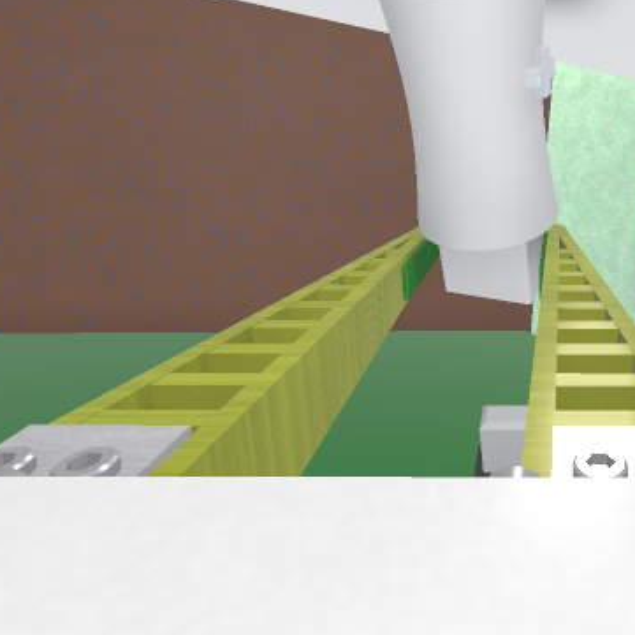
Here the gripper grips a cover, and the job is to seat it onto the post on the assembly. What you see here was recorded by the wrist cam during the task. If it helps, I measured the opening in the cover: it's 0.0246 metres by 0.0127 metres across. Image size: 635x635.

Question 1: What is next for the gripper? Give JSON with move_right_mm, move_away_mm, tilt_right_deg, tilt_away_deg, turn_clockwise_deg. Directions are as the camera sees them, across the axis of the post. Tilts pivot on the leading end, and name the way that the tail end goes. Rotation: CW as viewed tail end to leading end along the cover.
{"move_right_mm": 2.8, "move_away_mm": 5.1, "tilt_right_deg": 3, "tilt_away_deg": 0, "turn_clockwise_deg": -18}

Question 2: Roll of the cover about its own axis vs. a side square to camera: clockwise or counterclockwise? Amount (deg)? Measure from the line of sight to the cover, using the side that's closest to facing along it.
27.1° clockwise

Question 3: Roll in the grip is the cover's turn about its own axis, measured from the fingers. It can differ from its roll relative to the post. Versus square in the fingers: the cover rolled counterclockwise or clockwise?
Clockwise

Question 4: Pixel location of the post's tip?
[513, 413]

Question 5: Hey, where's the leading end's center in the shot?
[497, 283]

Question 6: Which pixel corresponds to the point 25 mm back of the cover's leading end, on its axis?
[488, 209]

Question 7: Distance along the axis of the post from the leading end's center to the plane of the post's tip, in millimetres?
60 mm

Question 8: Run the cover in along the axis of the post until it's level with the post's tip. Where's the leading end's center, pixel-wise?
[505, 425]
